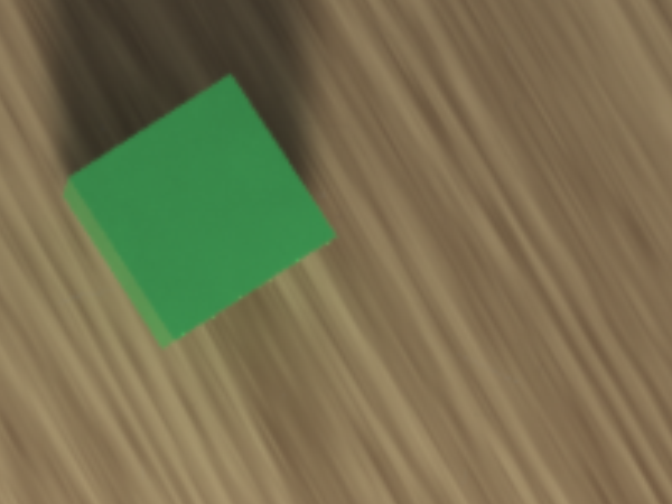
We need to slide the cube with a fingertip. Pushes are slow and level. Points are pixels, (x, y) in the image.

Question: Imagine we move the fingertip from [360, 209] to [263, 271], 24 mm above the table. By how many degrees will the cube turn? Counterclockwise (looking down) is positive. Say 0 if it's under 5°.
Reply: -30
